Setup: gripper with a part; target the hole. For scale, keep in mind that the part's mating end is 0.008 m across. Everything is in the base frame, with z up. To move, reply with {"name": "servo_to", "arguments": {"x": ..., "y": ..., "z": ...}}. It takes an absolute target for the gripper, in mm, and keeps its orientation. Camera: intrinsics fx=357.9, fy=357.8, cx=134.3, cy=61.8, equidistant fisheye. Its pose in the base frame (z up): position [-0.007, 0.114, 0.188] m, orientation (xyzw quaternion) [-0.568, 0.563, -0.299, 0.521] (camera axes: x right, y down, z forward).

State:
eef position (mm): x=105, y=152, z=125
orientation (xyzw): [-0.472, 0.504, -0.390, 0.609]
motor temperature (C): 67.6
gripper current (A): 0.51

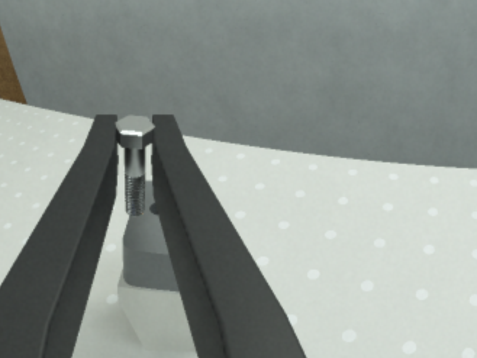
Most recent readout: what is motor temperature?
67.6 C
